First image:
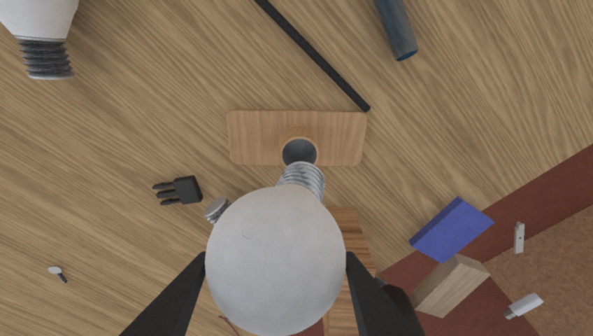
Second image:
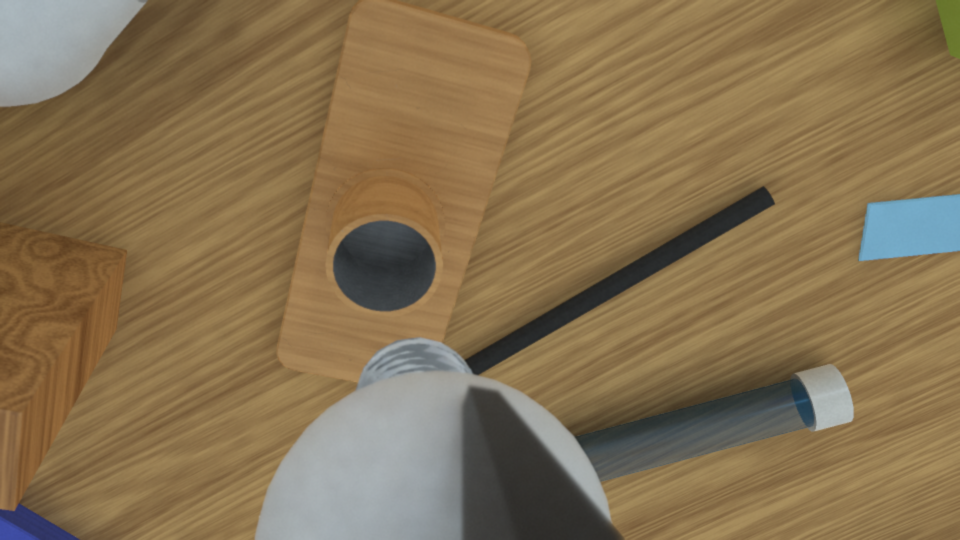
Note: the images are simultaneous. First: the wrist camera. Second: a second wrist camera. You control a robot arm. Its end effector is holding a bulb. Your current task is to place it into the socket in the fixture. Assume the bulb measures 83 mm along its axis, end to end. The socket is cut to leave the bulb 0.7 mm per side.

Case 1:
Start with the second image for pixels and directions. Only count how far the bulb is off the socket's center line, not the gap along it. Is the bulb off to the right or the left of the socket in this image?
The right
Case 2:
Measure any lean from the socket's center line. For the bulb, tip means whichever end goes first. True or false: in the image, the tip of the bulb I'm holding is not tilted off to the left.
False
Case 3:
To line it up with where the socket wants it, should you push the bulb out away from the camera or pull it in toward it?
Pull in
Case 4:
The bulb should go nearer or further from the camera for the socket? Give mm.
Nearer, 2.6 mm.
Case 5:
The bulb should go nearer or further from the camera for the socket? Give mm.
Nearer, 2.6 mm.
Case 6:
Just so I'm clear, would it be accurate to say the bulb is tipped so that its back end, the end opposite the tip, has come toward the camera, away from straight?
Yes
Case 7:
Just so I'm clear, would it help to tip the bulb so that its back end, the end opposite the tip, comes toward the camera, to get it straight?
No
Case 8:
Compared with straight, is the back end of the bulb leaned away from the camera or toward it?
Toward the camera
